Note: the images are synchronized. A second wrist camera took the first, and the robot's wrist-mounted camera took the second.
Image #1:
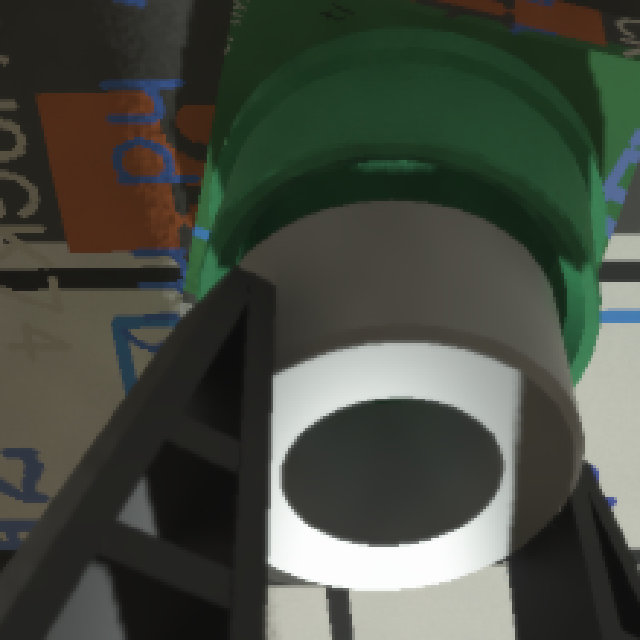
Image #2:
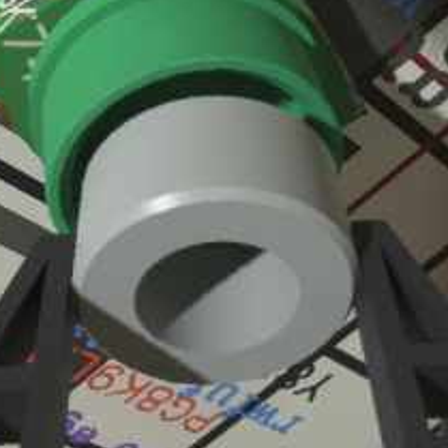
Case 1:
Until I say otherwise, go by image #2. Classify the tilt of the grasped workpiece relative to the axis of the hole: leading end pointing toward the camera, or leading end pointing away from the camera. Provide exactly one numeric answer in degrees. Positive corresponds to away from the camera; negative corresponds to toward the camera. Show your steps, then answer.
Leading end at [211, 196]
10 mm back along its center line: [214, 250]
If it were straight, that would be at [225, 249]
The difference has a component of 1.3 px toward the camera
At about 5.08 px/mm, that's 1.3 / 5.08 = 0.3 mm
Its rear end leans asin(0.3 / 10) = 2° that way, so its leading end points away from the camera
Answer: +2
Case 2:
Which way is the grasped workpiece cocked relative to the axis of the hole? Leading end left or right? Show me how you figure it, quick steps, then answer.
Leading end at [211, 196]
10 mm back along its center line: [214, 250]
If it were straight, that would be at [225, 249]
The difference has a component of 10.8 px left
At about 7.49 px/mm, that's 10.8 / 7.49 = 1.4 mm
Its rear end leans asin(1.4 / 10) = 8° that way, so its leading end points right
Answer: Right
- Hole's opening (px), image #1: [398, 314]
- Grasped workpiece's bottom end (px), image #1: [385, 335]
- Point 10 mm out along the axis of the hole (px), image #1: [391, 377]
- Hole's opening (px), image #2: [200, 181]
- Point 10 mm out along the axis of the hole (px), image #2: [212, 231]
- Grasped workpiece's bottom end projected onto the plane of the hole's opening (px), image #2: [206, 178]
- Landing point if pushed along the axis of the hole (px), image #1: [388, 311]
